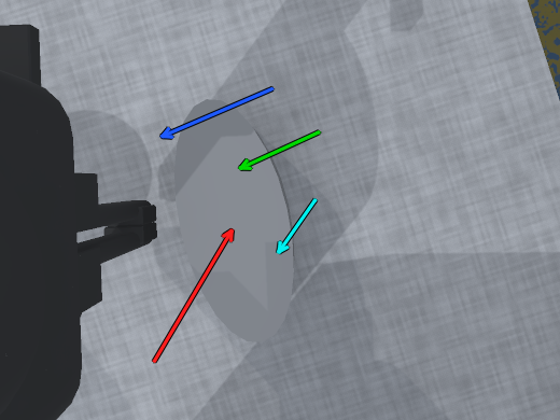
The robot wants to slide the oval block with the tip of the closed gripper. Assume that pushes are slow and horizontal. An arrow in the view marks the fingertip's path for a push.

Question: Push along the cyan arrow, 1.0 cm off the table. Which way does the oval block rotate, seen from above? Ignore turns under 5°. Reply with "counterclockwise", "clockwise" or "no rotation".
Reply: clockwise
